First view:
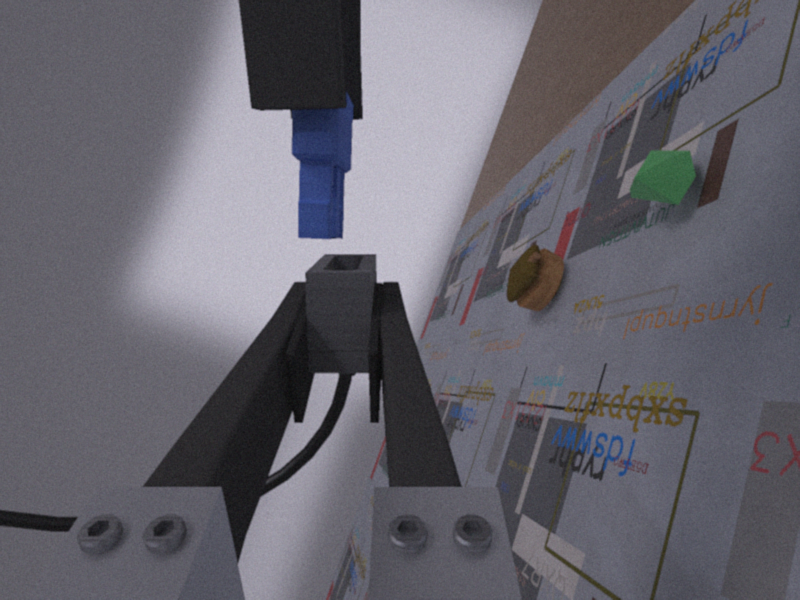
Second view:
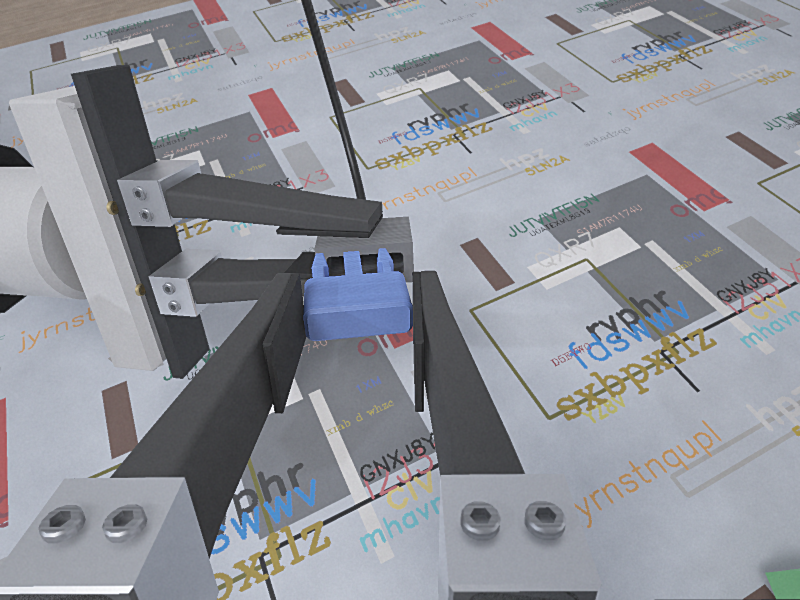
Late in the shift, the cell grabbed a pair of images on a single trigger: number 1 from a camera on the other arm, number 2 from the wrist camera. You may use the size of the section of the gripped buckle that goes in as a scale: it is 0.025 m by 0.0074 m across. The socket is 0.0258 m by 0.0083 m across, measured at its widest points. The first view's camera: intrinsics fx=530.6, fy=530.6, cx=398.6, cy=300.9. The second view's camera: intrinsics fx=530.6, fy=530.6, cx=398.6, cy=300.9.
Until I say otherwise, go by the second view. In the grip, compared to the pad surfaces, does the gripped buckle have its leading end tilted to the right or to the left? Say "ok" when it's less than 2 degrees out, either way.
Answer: left

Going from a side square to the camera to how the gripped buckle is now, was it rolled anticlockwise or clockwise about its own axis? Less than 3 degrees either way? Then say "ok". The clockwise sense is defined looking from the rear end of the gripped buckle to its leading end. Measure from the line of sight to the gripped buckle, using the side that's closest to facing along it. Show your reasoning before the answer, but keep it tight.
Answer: Across its leading end, its midline runs from (316, 263) to (386, 258)
Square to the camera, that would run from (316, 265) to (386, 257)
So it's rolled about 2° clockwise
So: ok

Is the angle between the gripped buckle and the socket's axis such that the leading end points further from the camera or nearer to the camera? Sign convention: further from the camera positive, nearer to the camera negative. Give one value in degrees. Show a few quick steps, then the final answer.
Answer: Leading end at (351, 261)
30 mm back along its center line: (358, 311)
If it were straight, that would be at (347, 308)
The difference has a component of 2.8 px further from the camera
At about 3.15 px/mm, that's 2.8 / 3.15 = 0.9 mm
Its rear end leans asin(0.9 / 30) = 2° that way, so its leading end points nearer to the camera
So: -2

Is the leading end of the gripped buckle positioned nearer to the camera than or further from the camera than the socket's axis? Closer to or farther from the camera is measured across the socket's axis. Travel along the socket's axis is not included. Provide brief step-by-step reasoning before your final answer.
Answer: The second view: leading end at (351, 261), socket at (365, 265)
The first view: leading end at (322, 238), socket at (344, 262)
Let g be the gap along the axis, d the offset away from the second view's camera, and s the offset to the right in the second view
s ≈ -4.6 mm
In the second view it looks -1.3 mm out along the axis: 0.44 g + 0.9 d + 0.03 s = -1.3
In the first view it looks 6.0 mm out along the axis: 0.99 g - 0.04 d + 0.14 s = 6.0
Solving: g = 6.5 mm, d = -4.5 mm
So: nearer

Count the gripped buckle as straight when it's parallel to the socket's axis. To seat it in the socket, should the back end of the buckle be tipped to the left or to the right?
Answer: left

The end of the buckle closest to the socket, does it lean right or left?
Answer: It leans left.

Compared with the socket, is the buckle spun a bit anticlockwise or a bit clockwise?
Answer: clockwise

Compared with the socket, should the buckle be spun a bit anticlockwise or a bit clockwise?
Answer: anticlockwise

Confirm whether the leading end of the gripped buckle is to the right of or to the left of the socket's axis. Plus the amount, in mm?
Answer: left, 4.6 mm

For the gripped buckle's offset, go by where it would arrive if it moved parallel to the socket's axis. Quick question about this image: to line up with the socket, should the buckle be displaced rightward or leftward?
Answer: It should be displaced rightward.

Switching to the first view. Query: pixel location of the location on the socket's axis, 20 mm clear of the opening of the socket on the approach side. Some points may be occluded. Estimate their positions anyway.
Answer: (343, 182)

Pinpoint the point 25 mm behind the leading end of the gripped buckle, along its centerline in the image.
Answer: (324, 134)

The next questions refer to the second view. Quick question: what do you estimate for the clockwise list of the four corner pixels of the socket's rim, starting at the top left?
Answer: (325, 257), (403, 251), (404, 274), (328, 279)

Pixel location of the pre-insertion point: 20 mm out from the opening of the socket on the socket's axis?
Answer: (364, 294)

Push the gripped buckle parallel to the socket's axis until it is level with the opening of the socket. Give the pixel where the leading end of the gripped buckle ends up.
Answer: (352, 252)

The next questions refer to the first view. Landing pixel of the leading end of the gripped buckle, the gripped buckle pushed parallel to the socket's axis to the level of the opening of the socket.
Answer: (323, 264)
